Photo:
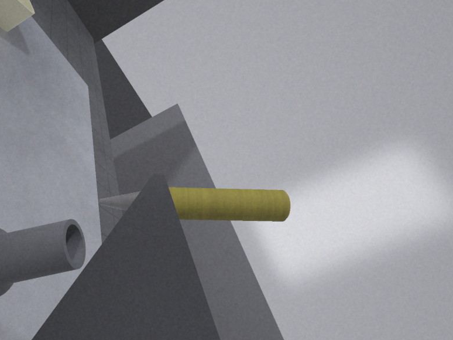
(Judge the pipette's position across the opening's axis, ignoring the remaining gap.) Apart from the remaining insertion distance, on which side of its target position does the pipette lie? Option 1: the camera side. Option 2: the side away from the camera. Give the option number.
2

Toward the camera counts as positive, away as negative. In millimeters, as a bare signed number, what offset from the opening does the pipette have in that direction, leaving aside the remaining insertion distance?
-27.2

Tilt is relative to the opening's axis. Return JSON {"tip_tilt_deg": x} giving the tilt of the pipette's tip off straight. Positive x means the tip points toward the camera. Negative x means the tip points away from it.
{"tip_tilt_deg": 3}

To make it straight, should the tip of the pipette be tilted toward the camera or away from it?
The tip should be tilted 3° away from the camera.

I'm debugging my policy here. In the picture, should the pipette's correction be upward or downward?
Downward

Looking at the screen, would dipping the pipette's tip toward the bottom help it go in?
Yes
